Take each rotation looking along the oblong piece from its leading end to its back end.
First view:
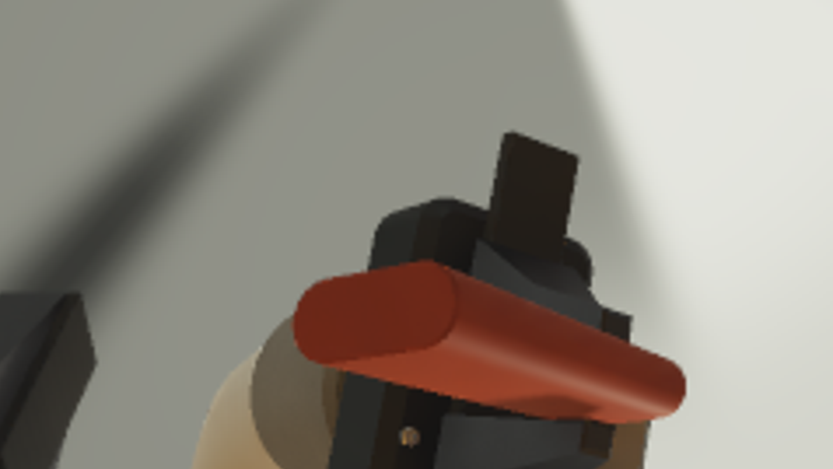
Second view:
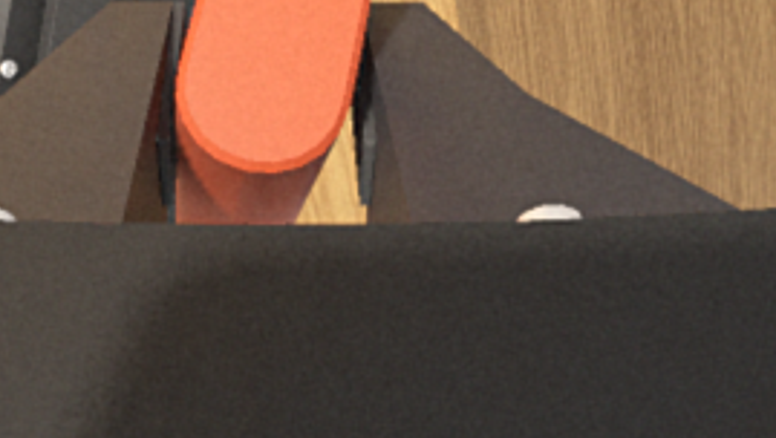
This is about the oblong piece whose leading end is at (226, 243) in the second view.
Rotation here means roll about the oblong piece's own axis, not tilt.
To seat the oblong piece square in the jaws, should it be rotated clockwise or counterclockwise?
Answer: clockwise
